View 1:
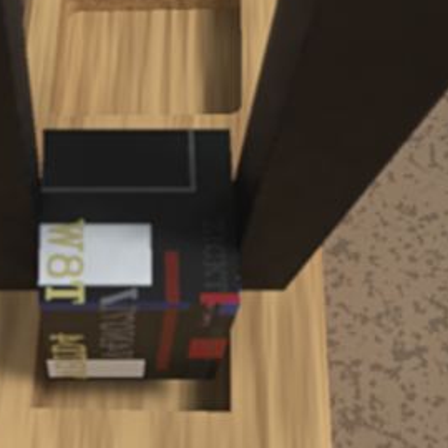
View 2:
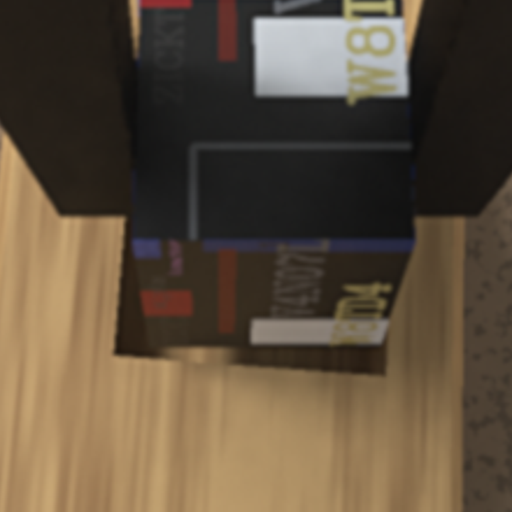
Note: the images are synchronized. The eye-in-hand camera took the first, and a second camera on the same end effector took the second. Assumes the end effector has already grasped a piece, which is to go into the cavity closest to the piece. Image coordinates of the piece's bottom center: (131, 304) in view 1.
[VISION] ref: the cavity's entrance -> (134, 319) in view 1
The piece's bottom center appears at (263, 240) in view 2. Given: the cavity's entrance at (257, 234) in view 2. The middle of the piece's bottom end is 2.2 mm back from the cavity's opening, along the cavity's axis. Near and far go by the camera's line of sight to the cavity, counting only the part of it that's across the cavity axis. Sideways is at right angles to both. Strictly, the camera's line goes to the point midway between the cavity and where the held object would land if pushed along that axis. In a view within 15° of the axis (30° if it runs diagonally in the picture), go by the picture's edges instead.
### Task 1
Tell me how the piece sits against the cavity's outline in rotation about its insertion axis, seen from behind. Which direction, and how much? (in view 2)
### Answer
Counterclockwise, 3 degrees
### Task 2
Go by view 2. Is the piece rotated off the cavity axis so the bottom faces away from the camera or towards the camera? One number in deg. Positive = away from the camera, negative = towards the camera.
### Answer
-3
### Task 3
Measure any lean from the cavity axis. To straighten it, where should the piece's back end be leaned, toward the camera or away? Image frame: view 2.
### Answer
It should be leaned toward the camera.
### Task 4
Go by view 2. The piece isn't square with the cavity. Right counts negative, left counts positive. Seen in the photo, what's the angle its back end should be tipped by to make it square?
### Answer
-7°
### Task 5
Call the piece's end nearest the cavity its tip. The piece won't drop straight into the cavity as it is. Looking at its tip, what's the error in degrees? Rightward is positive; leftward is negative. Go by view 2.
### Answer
+7°
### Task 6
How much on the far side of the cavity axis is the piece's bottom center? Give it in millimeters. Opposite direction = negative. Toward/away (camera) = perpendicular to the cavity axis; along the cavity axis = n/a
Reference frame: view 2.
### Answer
-1
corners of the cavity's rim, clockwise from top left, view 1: (47, 236), (231, 237), (231, 412), (30, 408)
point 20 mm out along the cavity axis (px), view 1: (124, 246)
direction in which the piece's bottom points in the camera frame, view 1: [0.00, 0.38, 0.92]
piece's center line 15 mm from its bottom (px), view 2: (267, 178)
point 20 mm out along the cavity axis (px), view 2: (284, 171)
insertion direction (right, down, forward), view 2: [-0.09, 0.29, 0.95]
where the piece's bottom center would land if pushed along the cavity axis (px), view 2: (260, 246)
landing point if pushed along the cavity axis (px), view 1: (132, 311)
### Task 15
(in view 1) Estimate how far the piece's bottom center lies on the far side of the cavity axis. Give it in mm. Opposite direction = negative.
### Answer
1
